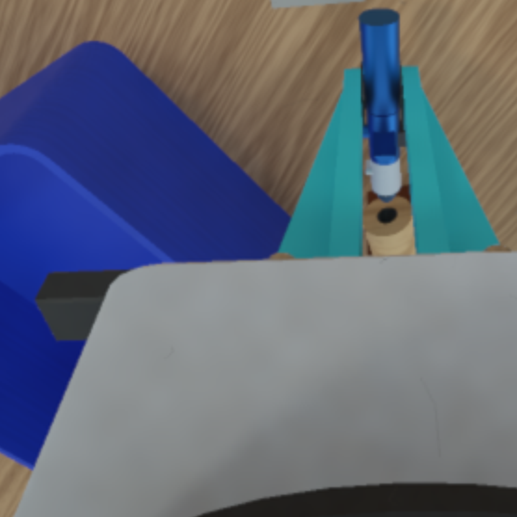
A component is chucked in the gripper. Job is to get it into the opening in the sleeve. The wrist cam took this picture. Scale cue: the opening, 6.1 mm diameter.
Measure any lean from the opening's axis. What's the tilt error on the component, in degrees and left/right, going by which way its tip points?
10° left

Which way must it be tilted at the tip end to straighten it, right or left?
right

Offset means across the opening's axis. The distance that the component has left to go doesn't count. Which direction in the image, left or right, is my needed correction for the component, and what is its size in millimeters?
Left, 1.4 mm

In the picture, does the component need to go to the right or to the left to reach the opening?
It needs to go to the left.

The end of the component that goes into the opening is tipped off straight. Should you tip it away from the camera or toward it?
toward

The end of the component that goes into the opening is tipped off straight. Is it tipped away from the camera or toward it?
away
